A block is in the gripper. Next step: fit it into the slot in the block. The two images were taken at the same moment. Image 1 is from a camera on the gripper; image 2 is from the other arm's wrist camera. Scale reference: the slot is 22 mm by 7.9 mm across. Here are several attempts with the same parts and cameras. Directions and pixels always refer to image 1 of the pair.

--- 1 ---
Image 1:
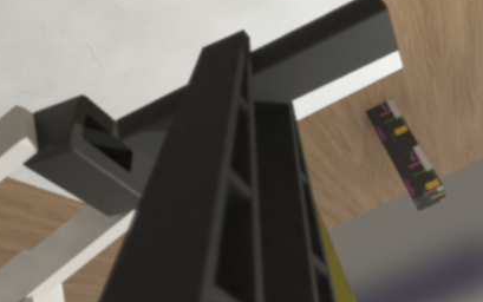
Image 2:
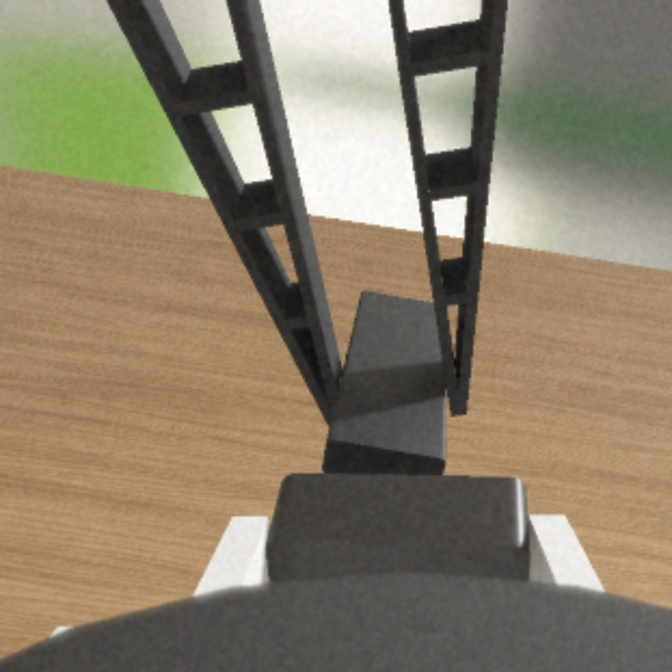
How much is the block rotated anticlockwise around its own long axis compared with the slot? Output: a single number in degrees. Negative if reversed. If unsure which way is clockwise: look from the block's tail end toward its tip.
11
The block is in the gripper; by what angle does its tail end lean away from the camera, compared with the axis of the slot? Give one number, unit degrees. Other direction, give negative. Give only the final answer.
5
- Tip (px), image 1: [141, 142]

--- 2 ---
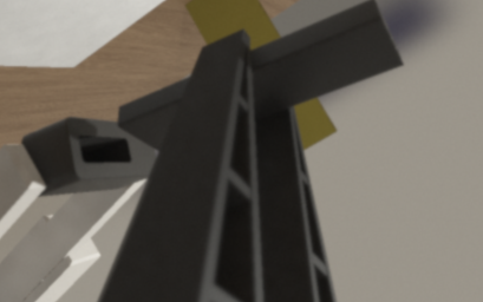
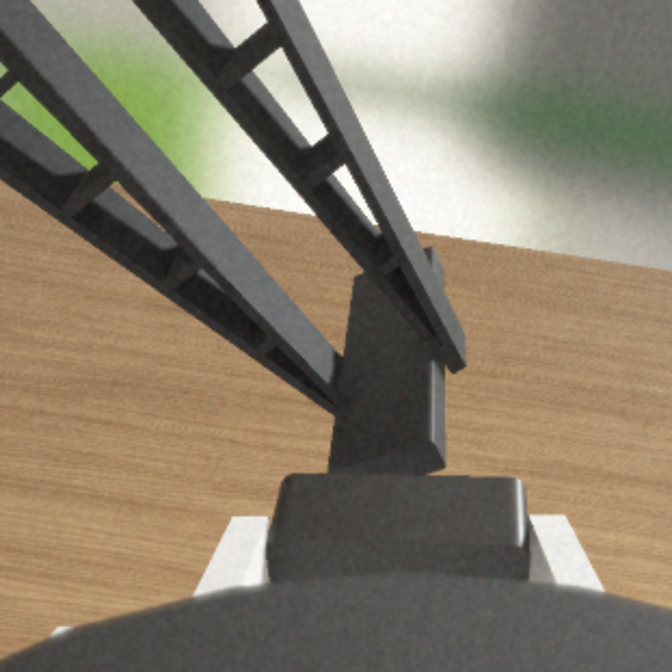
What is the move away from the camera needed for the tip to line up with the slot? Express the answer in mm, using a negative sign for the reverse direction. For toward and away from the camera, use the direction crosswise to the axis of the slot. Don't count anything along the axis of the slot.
-1.8
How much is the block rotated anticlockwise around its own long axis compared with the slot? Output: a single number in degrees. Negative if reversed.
-22
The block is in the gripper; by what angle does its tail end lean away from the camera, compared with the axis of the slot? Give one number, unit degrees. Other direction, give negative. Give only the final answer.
-2
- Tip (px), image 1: [143, 131]

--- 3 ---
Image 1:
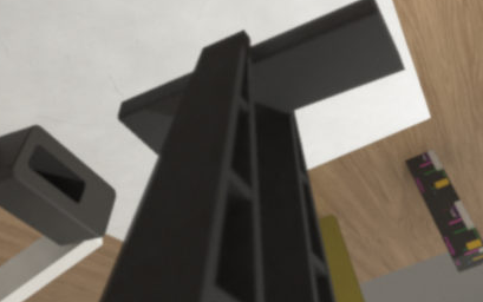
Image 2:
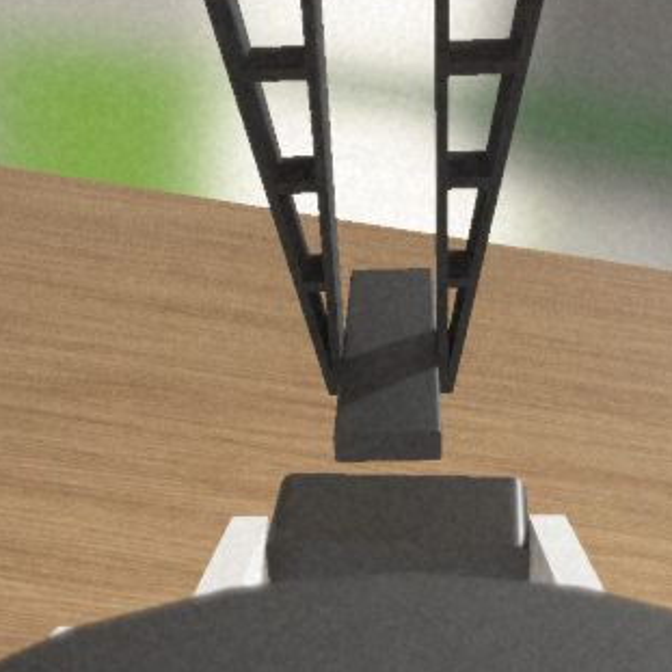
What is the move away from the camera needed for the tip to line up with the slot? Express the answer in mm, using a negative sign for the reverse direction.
-6.1
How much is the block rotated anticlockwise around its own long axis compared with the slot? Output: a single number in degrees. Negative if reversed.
0
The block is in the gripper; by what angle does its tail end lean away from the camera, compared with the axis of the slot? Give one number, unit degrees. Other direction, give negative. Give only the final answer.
0
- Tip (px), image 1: [143, 131]

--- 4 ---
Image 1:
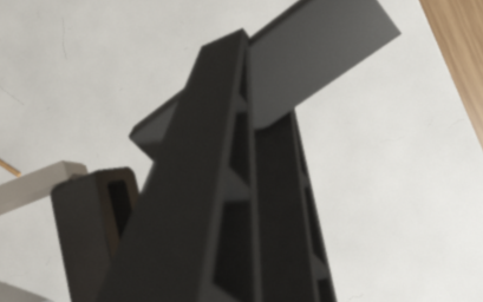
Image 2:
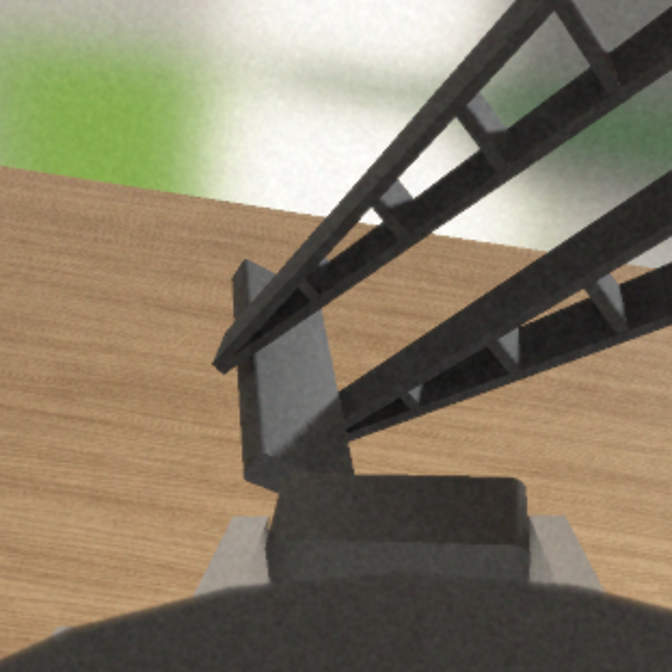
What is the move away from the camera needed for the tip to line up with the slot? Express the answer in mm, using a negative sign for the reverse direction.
-6.5
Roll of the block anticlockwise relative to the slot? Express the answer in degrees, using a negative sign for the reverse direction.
37
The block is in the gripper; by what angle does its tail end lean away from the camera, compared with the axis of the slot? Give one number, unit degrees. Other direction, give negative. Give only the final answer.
1
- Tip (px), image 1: [157, 156]
